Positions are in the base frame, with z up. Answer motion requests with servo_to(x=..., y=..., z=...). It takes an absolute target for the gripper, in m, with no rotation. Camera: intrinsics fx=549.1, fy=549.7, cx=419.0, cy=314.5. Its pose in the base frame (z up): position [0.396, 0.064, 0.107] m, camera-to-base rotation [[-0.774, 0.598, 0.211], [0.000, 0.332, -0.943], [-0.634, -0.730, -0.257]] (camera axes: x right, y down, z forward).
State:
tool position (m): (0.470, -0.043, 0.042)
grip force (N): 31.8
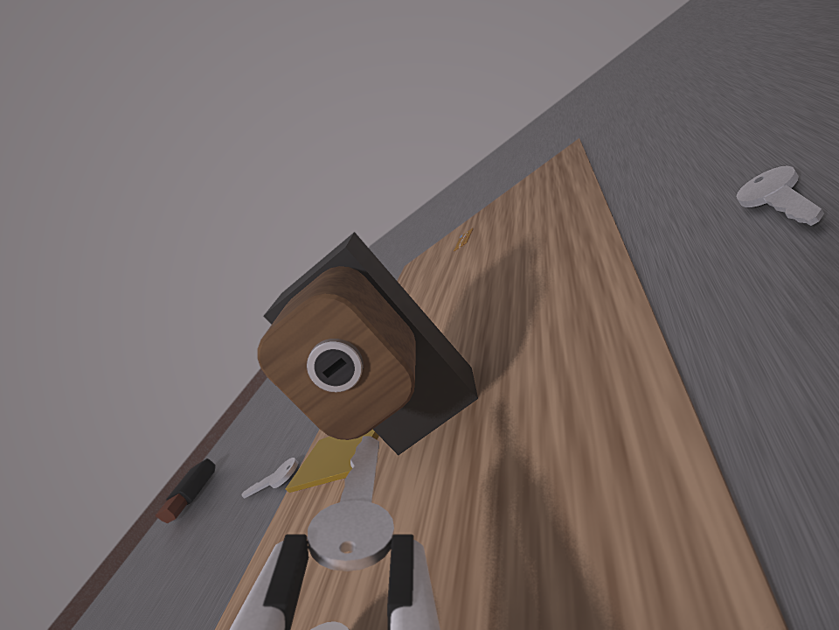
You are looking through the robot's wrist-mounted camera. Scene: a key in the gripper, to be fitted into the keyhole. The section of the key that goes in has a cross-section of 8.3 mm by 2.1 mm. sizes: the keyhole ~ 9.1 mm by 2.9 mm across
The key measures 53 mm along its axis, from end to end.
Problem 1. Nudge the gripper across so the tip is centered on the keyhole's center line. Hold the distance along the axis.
servo_to(x=0.471, y=-0.043, z=0.061)
